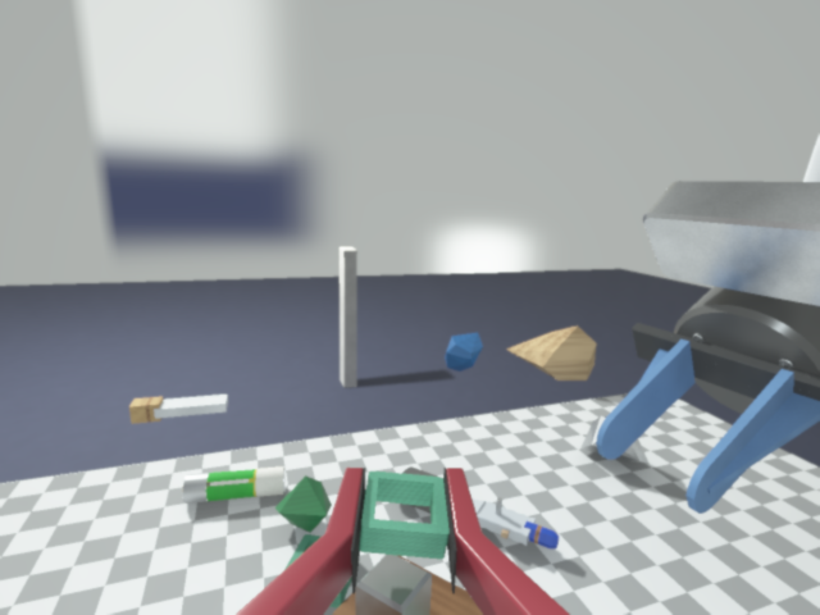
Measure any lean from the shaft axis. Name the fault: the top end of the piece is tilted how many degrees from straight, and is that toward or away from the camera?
3 degrees toward the camera
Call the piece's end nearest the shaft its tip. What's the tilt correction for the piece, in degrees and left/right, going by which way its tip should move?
5° right
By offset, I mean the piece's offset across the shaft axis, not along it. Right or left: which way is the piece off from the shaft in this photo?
It's off to the right.
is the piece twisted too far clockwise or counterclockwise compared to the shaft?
counterclockwise
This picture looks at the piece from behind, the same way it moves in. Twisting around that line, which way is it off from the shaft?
Counterclockwise.
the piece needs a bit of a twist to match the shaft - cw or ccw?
cw
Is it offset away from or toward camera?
Away
